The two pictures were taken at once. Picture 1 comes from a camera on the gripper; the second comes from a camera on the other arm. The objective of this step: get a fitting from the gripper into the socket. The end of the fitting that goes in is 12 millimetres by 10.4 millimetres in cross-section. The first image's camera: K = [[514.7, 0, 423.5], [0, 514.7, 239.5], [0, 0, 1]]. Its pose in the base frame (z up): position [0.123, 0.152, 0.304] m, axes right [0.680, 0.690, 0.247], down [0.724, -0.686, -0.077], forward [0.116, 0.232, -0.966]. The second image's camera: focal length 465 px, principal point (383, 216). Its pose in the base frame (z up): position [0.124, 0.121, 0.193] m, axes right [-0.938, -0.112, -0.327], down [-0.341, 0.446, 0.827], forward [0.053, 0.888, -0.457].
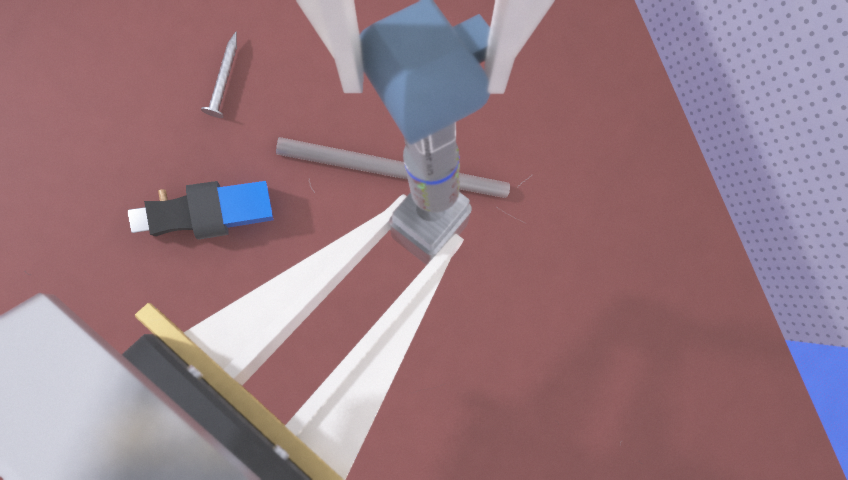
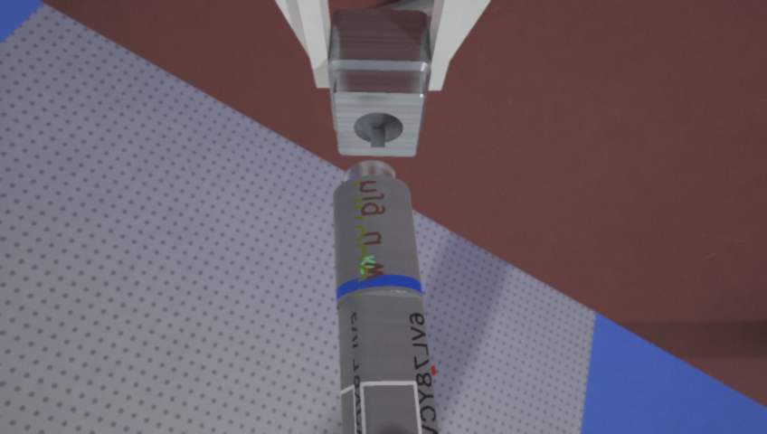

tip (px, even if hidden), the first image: (436, 196)
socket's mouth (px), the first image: (431, 207)
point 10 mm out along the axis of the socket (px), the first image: (431, 196)
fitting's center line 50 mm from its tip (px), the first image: (425, 110)
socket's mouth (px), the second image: (378, 128)
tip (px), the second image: (369, 174)
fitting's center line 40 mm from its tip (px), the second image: (385, 371)
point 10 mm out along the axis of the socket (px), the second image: (377, 166)
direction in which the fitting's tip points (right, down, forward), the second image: [-0.08, -0.88, 0.47]
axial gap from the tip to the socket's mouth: 12.0 mm
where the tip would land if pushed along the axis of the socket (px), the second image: (370, 128)
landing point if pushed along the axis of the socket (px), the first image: (434, 209)

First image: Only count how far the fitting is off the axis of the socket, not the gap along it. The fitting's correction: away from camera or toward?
Away from the camera.

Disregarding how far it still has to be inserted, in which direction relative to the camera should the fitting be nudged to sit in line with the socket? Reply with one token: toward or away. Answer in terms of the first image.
away

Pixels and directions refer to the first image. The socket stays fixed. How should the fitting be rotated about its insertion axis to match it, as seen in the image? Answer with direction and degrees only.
counterclockwise 22.4 degrees

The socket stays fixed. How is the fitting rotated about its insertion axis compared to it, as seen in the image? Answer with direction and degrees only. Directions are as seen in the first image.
clockwise 22.4 degrees

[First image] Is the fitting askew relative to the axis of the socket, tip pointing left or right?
right

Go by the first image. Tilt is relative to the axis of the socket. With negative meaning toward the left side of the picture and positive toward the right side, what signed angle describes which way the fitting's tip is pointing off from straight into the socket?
+4.9°

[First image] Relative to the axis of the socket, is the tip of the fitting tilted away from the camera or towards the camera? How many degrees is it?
towards, 1.3°

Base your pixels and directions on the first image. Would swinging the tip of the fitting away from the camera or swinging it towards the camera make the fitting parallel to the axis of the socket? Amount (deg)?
away, 1.3°

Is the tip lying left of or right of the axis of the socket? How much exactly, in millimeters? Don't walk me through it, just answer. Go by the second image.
left, 1.7 mm

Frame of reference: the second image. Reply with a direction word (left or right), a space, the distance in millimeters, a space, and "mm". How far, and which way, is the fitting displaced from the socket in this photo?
left 1.7 mm

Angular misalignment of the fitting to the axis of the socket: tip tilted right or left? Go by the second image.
left

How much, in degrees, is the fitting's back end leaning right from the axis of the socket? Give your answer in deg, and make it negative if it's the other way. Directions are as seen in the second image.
+4.8
